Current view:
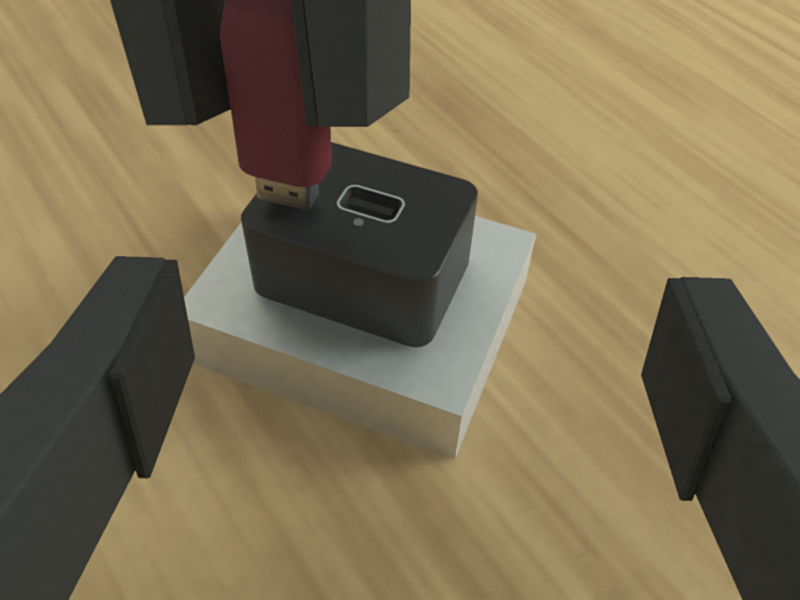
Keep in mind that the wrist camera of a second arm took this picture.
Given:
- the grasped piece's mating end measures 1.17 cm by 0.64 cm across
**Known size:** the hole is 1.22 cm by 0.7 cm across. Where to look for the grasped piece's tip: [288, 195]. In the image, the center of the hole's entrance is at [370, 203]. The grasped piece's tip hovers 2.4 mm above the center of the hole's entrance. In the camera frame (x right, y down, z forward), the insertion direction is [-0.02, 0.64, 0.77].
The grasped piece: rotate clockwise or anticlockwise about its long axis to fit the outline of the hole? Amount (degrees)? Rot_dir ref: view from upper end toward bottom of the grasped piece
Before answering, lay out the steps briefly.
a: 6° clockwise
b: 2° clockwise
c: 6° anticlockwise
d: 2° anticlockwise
Across its bottom, its midline runs from [260, 188] to [315, 201]
Matched to the hole, that would run from [262, 186] to [314, 203]
So it's rolled about 6° anticlockwise
Final answer: a

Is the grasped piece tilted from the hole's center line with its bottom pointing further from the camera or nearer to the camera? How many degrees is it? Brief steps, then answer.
If it were straight, the grasped piece would be seen about 48° from end-on
It's seen about 47° from end-on
Its upper end leans 48 - 47 = 1° nearer to the camera, so its bottom points further from the camera
Final answer: further, 1°

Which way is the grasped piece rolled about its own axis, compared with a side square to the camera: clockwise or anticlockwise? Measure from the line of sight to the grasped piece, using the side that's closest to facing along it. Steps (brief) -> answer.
Across its bottom, its midline runs from [260, 188] to [315, 201]
Square to the camera, that would run from [258, 197] to [317, 193]
So it's rolled about 24° clockwise
Final answer: clockwise

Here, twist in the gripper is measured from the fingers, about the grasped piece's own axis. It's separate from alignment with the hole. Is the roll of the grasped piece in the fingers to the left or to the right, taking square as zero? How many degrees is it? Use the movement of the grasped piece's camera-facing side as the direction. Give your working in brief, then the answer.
Across its bottom, its midline runs from [260, 188] to [315, 201]
Square in the fingers, that would run from [260, 188] to [315, 201]
So it's rolled about 0°
Final answer: 0°

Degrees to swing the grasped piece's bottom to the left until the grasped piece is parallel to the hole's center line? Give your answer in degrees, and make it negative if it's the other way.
-1
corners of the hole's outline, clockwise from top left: [350, 184], [405, 200], [392, 222], [336, 206]
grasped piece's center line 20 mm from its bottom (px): [281, 113]
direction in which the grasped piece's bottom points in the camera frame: [-0.05, 0.64, 0.77]
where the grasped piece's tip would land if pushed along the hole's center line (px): [289, 203]
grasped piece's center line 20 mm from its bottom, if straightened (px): [278, 113]
